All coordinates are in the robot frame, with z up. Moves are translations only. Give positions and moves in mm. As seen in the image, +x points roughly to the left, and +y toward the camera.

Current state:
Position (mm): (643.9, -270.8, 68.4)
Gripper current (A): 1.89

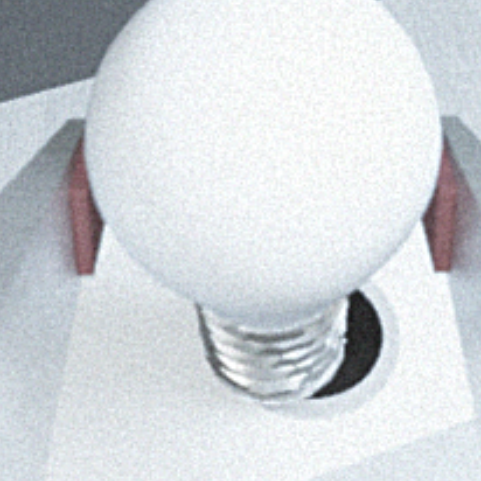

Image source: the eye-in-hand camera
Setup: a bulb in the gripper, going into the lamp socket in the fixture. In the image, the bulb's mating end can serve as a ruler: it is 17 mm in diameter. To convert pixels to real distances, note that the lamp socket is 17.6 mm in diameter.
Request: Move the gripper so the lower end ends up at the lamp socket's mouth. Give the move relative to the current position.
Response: (-4.5, -2.3, -1.9)

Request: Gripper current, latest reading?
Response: 1.89 A

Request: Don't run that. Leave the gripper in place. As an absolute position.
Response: (643.9, -270.8, 68.4)
